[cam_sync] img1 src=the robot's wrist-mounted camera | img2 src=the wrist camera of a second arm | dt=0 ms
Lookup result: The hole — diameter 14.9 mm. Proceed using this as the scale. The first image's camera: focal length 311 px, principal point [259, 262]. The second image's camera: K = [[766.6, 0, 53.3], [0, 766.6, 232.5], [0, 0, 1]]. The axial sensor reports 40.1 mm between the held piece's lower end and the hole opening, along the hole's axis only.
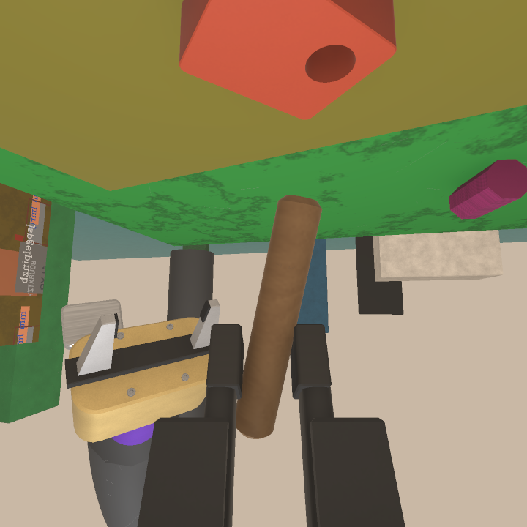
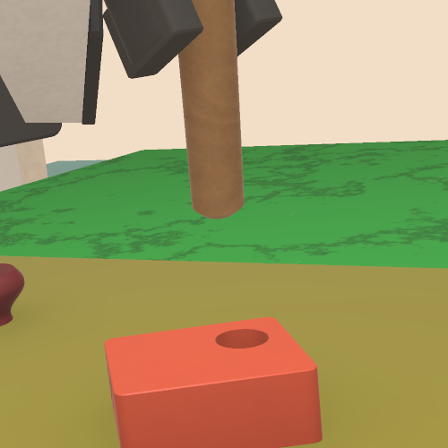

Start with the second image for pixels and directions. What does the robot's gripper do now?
Tilt the held piece's back end 18 deg away from the viewer, pivoting on its tip. Shift the held piece 2.9 mm to the right and 9.6 mm away from the viewer. Then guide it straight in.
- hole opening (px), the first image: [329, 65]
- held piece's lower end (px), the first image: [301, 198]
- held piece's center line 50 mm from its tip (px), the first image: [268, 354]
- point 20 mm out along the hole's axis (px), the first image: [332, 126]
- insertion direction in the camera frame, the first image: [0.00, -0.99, 0.14]
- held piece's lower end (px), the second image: [218, 209]
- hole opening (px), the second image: [241, 338]
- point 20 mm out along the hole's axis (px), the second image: [235, 271]
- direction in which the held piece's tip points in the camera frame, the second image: [0.17, 0.84, 0.51]
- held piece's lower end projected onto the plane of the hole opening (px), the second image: [232, 352]
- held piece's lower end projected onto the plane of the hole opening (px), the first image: [299, 77]
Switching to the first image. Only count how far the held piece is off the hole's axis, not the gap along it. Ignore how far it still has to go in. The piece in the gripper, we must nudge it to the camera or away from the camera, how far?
To the camera, 3.2 mm.
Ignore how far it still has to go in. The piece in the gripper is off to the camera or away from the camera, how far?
Away from the camera, 3.2 mm.
